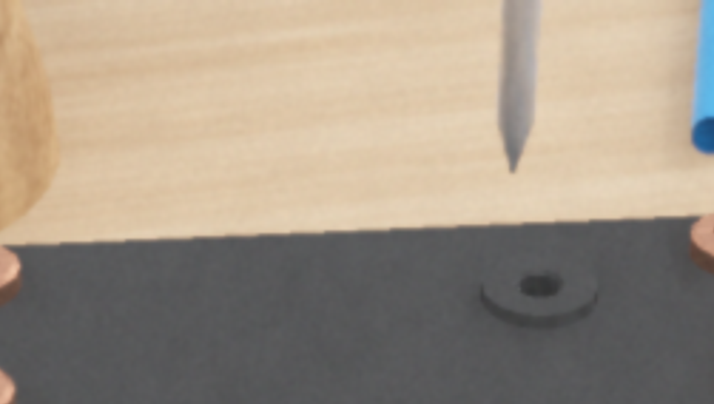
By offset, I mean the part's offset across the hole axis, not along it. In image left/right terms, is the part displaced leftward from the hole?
Yes
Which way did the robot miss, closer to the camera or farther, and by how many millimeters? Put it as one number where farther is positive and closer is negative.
+2 mm
